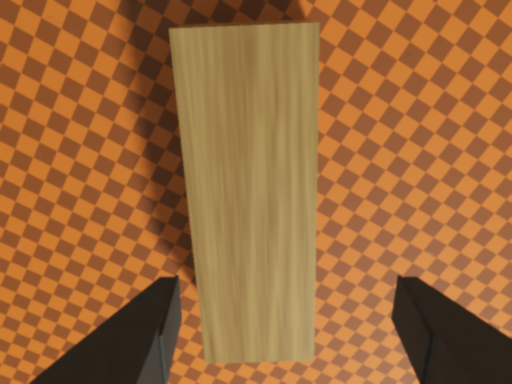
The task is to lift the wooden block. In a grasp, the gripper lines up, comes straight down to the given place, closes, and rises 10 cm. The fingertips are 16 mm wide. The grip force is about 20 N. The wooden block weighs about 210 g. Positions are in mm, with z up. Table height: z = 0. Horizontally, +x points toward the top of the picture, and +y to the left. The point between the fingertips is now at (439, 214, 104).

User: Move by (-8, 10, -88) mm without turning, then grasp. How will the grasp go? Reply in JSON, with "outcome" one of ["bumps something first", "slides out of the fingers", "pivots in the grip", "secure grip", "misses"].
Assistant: {"outcome": "secure grip"}

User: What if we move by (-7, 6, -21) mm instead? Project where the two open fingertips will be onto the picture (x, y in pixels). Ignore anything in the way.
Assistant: (174, 277) and (356, 277)

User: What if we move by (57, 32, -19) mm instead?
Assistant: (66, 89) and (287, 89)

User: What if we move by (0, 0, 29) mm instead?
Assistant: (161, 373) and (430, 373)

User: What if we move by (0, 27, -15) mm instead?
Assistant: (105, 269) and (297, 269)

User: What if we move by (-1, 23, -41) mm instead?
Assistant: (137, 234) and (301, 234)

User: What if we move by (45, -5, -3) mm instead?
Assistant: (189, 145) and (430, 146)

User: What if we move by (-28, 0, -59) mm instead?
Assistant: (205, 268) and (346, 268)
